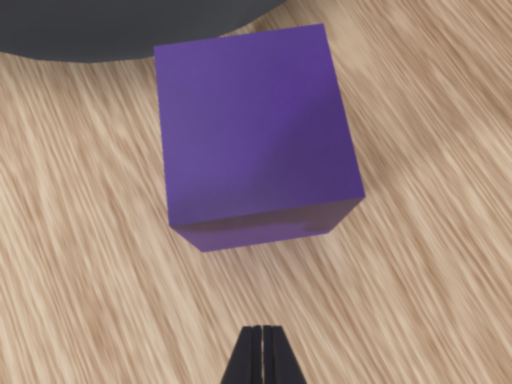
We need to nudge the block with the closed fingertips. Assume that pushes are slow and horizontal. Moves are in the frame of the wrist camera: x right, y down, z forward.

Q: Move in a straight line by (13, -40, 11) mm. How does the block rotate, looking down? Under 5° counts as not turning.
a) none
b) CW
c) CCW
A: c
